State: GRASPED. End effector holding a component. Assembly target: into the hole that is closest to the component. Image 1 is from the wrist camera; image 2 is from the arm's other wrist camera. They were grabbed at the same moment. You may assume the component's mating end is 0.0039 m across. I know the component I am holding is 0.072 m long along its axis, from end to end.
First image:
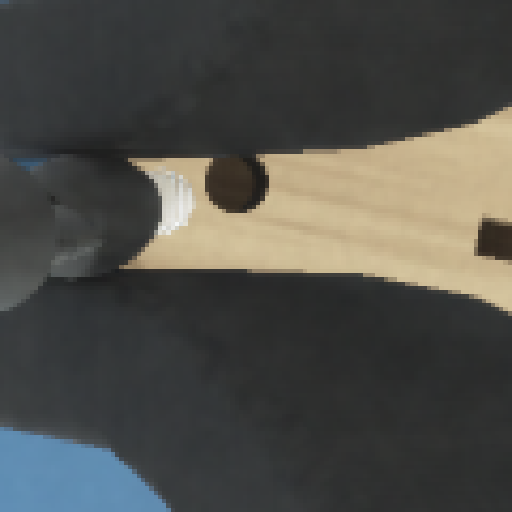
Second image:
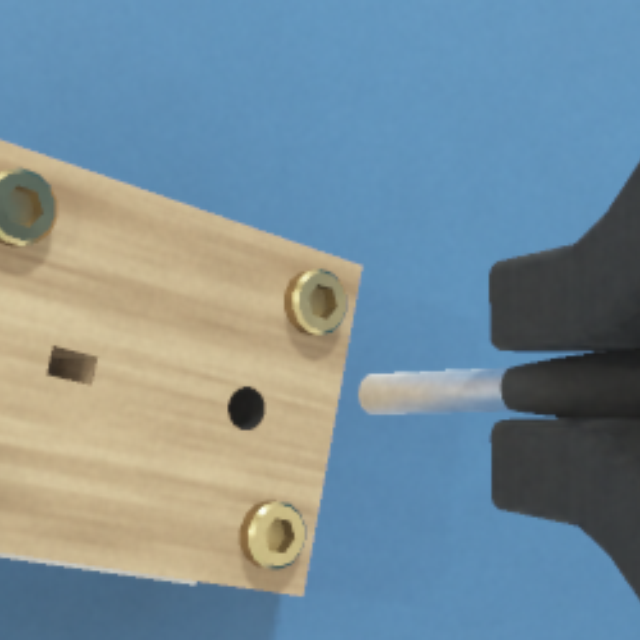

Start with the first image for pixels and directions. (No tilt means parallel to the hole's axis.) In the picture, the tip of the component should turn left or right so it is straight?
left
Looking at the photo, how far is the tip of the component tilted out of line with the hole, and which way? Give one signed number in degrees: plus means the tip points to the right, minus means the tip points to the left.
12°
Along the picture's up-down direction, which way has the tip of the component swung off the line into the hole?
Upward
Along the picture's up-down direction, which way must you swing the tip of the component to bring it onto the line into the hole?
Downward
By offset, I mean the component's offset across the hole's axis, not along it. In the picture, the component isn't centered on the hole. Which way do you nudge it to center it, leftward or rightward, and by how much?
Rightward, 6.0 mm
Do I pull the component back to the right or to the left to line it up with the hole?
right
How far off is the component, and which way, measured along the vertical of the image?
1.3 mm toward the bottom
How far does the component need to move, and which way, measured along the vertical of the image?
1.3 mm toward the top
